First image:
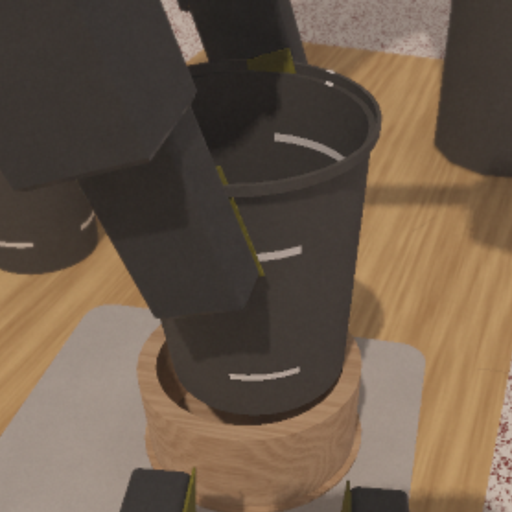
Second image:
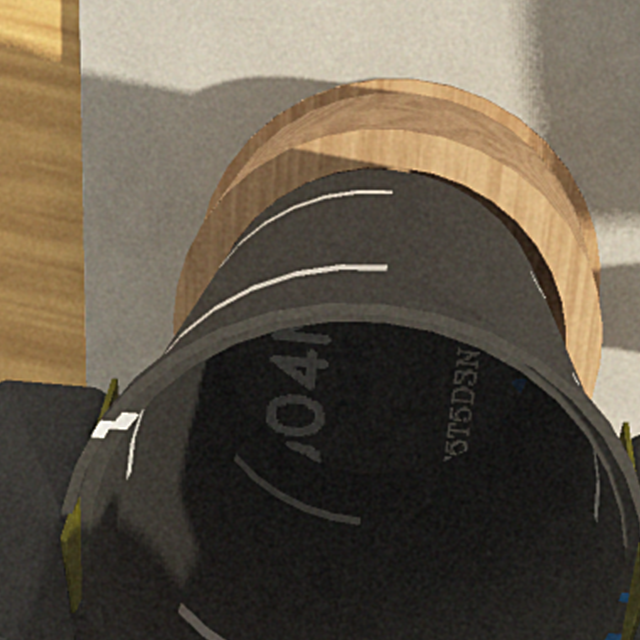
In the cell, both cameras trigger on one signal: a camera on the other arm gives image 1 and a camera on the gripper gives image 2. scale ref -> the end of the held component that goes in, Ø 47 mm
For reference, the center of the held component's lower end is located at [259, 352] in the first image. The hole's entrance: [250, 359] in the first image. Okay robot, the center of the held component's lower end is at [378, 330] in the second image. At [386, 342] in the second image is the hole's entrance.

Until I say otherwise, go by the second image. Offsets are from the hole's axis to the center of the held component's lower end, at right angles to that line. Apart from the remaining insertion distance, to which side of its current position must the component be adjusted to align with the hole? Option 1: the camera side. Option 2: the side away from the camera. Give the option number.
2
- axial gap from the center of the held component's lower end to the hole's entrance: 1.8 mm
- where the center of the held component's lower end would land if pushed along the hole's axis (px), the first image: [259, 357]
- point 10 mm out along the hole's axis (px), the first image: [248, 330]

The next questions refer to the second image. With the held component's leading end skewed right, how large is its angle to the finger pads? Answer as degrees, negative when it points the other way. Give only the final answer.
0
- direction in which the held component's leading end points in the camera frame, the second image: [-0.01, -0.40, 0.92]

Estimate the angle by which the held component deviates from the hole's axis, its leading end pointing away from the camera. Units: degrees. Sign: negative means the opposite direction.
-1

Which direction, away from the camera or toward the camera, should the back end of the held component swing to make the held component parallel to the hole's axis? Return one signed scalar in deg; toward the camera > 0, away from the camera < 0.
+1

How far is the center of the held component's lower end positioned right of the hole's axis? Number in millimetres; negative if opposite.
-1.5
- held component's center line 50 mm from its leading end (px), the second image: [363, 507]
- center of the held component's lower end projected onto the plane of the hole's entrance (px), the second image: [379, 326]
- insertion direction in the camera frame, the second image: [0.04, -0.38, 0.92]
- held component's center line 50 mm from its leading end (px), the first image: [246, 180]
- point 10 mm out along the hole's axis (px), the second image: [381, 369]

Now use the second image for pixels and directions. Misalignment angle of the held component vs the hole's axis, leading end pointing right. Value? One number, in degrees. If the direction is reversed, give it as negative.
-3
